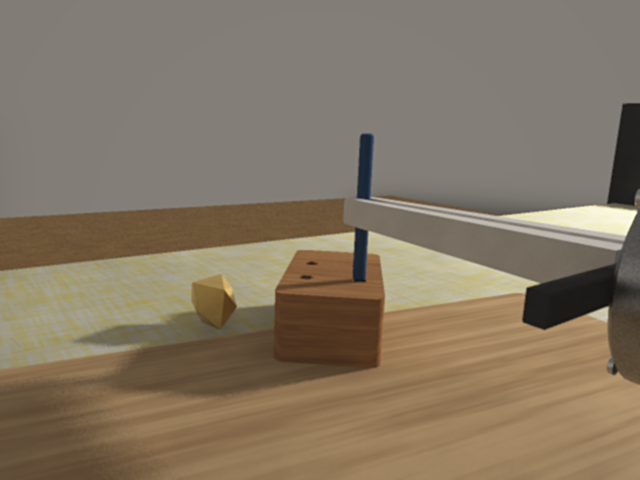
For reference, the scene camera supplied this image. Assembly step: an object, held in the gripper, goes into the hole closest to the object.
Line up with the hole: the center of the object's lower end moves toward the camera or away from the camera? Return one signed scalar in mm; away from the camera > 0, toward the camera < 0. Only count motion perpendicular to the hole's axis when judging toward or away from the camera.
-0.1
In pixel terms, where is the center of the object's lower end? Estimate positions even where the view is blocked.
[358, 280]
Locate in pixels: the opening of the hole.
[358, 280]
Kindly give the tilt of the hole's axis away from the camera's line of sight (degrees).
73.7 degrees
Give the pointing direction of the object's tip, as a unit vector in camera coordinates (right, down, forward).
[-0.04, 0.98, 0.21]
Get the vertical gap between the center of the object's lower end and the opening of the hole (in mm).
0.2 mm
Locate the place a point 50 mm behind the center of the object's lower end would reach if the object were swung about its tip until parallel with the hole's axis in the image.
[365, 172]
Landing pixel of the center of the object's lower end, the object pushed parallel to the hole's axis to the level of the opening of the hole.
[358, 280]
